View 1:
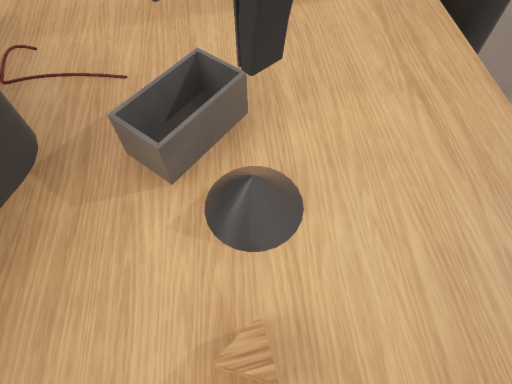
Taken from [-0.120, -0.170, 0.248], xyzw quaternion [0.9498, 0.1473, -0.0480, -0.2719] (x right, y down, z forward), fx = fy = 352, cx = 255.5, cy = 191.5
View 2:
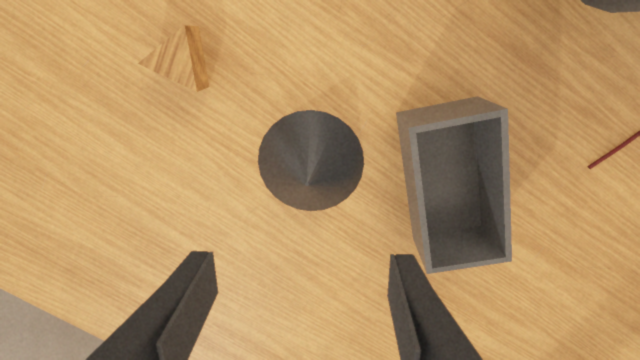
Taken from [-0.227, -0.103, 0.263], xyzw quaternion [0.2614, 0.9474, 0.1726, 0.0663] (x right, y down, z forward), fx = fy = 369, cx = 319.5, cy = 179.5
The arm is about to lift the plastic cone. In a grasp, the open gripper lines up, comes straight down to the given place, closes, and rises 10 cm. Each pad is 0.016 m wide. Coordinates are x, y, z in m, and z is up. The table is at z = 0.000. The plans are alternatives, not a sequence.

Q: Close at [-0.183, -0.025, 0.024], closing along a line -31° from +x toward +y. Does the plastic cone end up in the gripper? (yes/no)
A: no

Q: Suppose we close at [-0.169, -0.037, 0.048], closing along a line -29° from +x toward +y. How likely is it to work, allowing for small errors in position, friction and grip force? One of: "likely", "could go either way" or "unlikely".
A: unlikely
